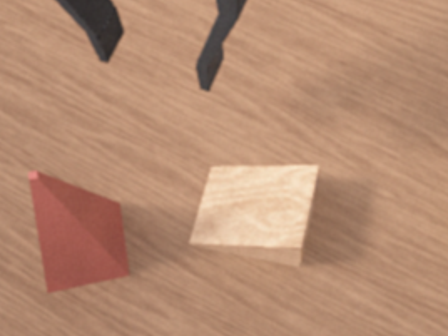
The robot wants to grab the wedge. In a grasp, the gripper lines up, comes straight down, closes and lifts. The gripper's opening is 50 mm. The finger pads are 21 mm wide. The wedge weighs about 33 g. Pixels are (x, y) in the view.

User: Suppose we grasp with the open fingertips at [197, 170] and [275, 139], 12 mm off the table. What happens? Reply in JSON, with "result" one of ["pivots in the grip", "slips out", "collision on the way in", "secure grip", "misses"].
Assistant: {"result": "slips out"}
